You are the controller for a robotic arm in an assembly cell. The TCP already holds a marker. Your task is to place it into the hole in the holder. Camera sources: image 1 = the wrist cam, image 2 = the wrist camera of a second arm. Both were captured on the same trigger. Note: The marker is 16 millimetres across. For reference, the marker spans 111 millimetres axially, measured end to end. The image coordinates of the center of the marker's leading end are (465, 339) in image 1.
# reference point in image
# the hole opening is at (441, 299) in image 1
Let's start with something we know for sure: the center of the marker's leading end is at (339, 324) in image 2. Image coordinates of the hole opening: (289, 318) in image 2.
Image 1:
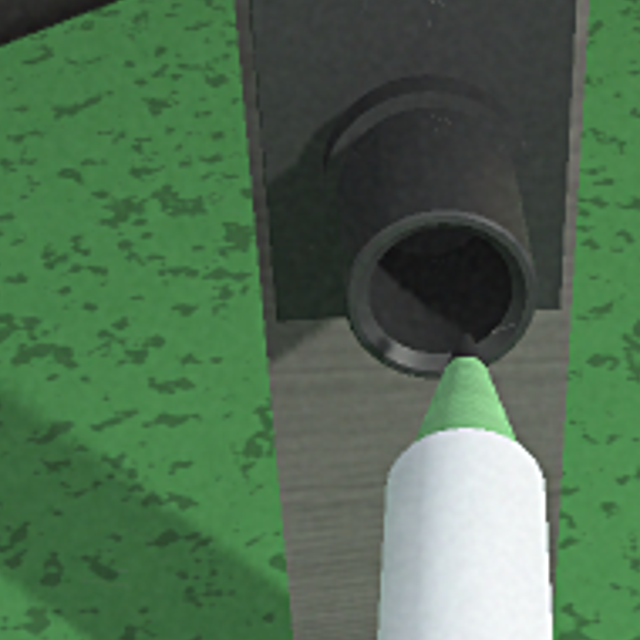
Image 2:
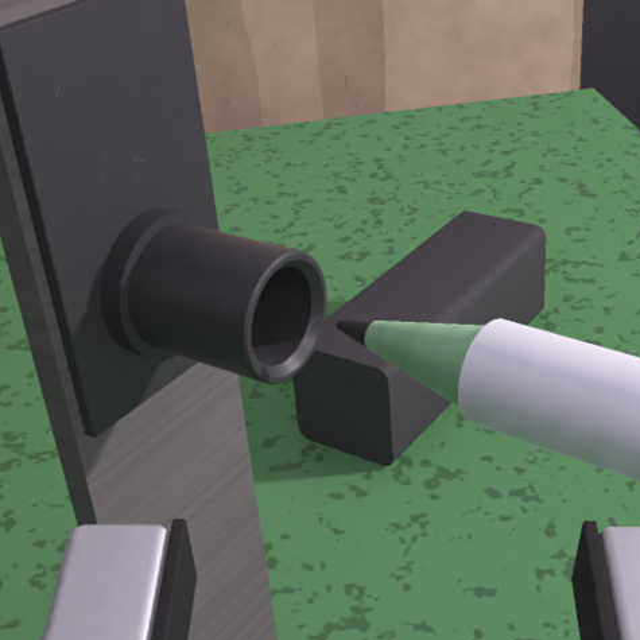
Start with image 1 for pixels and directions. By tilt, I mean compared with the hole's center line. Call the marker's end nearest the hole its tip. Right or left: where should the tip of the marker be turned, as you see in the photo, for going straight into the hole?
left
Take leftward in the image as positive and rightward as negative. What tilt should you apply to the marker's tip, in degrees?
4.5°
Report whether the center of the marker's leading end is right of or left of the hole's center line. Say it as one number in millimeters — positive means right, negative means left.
2
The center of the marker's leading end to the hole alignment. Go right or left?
Left
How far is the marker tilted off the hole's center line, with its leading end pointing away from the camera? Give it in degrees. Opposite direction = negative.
1.8
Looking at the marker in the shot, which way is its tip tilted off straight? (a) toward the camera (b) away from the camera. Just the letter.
b
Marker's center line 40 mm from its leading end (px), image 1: (465, 568)
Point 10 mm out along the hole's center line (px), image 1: (447, 348)
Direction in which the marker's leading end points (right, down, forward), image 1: [0.01, -0.69, 0.72]
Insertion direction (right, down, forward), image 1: [-0.07, -0.70, 0.71]
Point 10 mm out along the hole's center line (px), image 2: (339, 333)
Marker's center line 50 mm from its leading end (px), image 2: (623, 414)
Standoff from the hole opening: 9 mm
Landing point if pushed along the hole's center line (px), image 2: (296, 312)
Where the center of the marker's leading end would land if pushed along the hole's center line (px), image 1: (459, 298)
